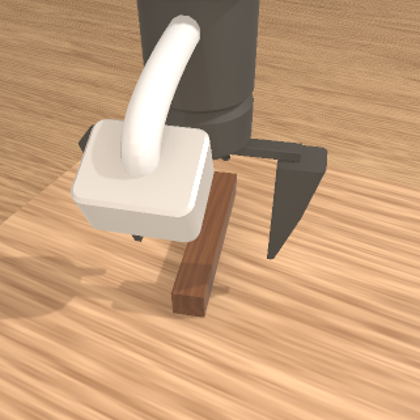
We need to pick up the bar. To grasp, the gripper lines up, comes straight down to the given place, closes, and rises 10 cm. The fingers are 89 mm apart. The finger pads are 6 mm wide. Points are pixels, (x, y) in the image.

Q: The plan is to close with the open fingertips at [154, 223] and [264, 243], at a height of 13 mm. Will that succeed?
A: Yes.
